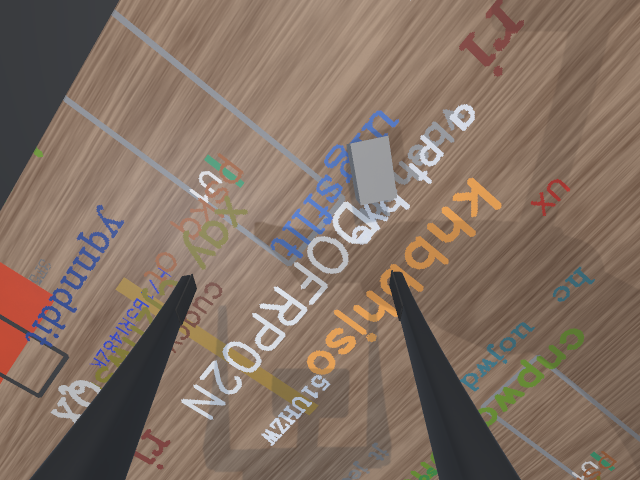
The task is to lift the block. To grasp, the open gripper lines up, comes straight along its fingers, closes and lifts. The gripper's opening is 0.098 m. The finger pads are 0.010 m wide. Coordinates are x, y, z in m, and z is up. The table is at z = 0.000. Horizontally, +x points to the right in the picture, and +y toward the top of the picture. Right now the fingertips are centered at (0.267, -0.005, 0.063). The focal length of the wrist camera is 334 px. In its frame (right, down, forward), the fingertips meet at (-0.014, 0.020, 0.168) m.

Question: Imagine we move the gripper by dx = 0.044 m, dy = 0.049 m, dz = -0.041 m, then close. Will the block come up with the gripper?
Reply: Yes

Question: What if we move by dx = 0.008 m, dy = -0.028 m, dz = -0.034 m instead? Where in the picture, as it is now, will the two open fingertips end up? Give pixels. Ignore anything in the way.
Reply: (231, 302) and (388, 299)

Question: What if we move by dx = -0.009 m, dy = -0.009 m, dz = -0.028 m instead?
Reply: (197, 278) and (364, 275)
